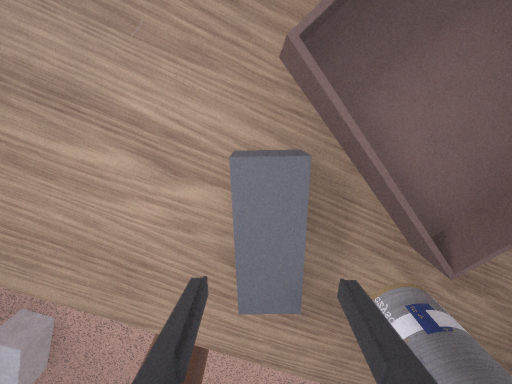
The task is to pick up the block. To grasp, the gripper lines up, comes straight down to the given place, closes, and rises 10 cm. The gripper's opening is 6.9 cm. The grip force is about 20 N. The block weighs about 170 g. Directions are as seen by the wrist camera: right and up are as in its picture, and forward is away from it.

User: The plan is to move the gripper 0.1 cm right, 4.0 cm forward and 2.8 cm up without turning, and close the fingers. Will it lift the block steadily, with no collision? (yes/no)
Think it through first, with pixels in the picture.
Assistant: Open fingertips: (222, 221) and (317, 223)
Their height above the table: 2.2 cm
Way in: clear.
The fingers overlap it by 0.8 cm from their tips.
Width at the pads: 5.0 cm
Once gripped, the pads press on it head-on.
Weight: about 170 g
Center of mass: (268, 235), 1.5 cm horizontally from the middle of where it's gripped
The pads can hold that.
Answer: yes

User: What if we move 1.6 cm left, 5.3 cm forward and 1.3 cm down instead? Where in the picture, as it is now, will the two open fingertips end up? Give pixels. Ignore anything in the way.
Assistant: (202, 271) and (290, 272)

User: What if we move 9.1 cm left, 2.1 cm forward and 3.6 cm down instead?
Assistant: (71, 327) and (180, 328)
